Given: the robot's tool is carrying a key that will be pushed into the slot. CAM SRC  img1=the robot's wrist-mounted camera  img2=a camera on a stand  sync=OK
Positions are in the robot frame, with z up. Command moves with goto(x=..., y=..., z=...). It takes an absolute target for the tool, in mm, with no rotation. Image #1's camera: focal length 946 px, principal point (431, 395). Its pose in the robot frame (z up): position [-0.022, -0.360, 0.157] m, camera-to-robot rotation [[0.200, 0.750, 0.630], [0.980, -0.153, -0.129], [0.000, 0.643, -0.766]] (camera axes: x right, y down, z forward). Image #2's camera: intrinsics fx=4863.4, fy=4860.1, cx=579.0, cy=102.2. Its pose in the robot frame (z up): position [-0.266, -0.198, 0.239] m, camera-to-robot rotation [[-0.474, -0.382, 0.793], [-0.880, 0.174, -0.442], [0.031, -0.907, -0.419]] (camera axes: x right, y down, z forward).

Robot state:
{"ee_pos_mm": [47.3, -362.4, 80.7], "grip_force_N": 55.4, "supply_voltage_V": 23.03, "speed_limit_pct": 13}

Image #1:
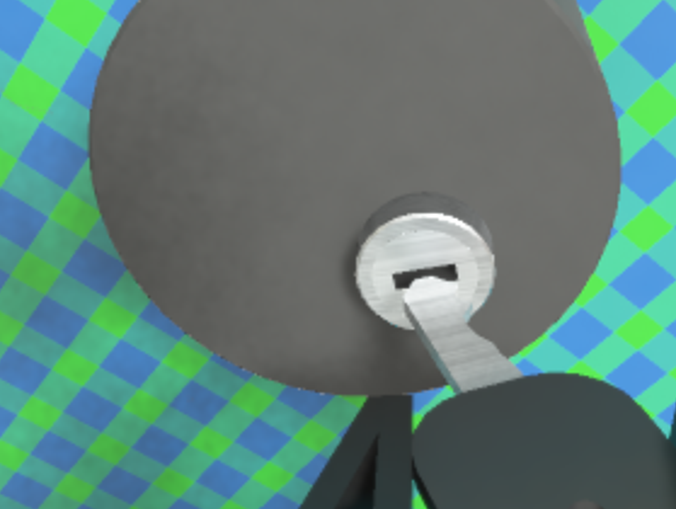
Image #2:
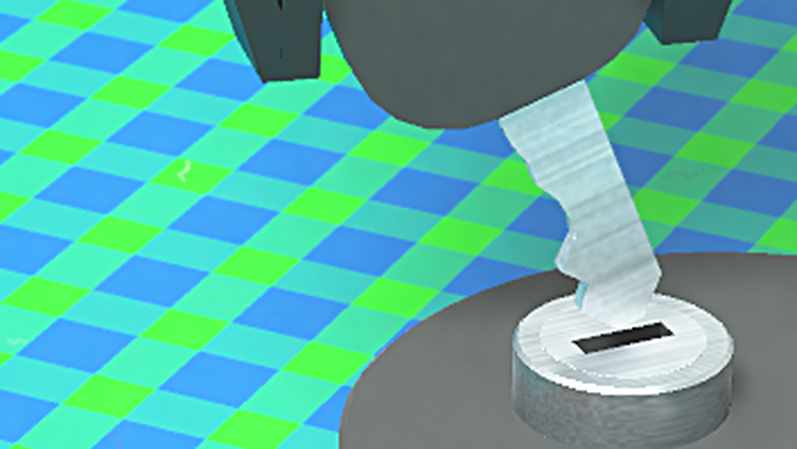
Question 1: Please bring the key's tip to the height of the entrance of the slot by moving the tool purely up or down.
goto(x=47.3, y=-362.4, z=78.8)
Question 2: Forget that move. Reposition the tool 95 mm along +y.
goto(x=47.3, y=-267.4, z=80.7)
